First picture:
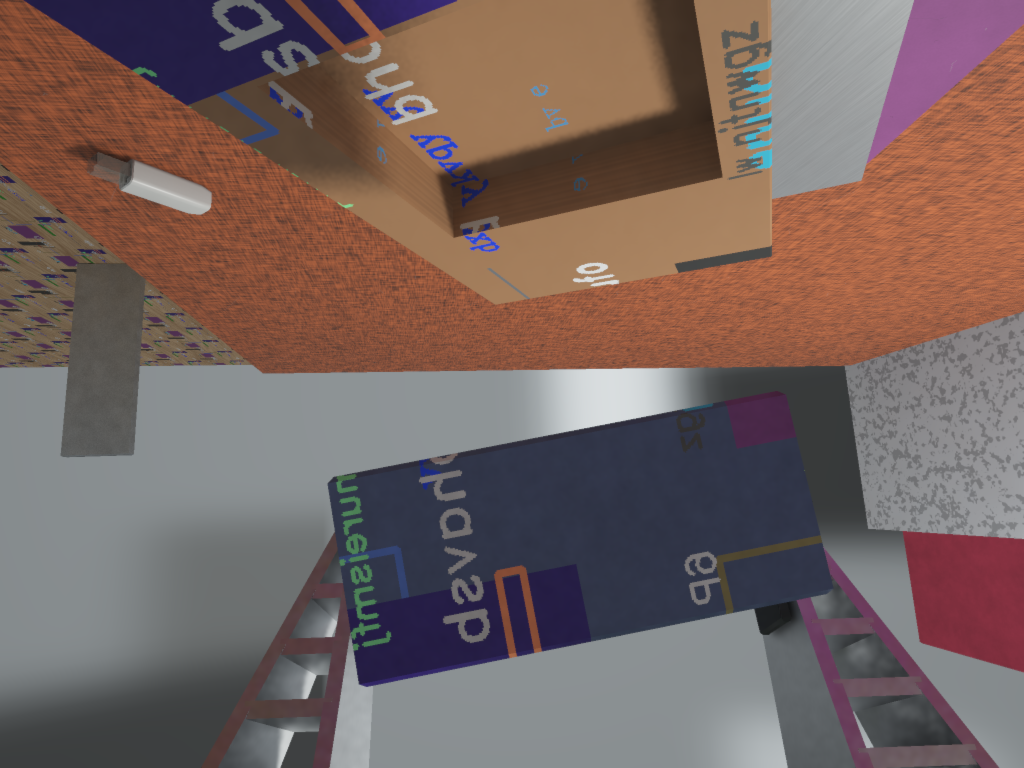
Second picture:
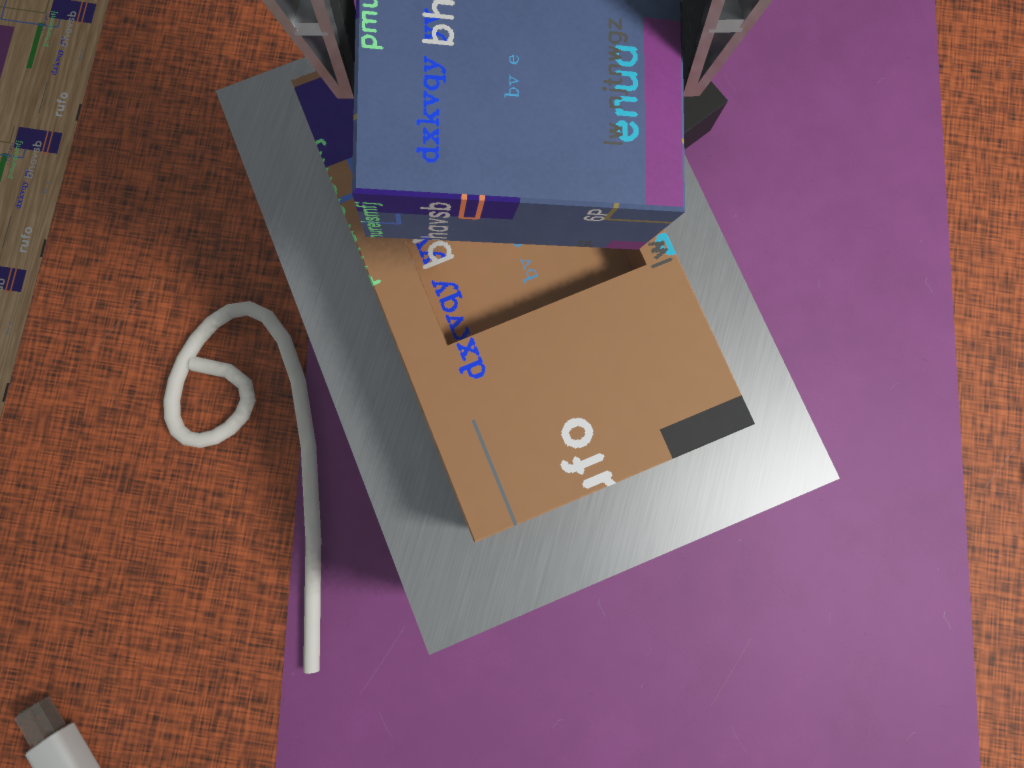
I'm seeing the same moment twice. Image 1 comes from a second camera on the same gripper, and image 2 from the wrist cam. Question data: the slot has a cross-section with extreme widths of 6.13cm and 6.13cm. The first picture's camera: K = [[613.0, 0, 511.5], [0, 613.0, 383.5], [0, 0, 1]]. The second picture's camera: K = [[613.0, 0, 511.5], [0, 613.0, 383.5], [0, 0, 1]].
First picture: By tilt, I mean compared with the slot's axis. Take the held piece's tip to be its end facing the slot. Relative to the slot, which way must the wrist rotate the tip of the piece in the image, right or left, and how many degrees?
Right, 8.2 degrees
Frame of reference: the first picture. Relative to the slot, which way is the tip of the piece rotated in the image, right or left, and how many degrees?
Left, 8.2 degrees
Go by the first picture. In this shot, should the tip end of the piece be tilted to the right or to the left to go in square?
It should be tilted to the right.
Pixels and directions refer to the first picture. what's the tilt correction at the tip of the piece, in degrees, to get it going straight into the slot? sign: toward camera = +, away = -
-4.1°
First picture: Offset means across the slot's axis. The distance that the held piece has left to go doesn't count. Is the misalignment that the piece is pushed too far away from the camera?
Yes
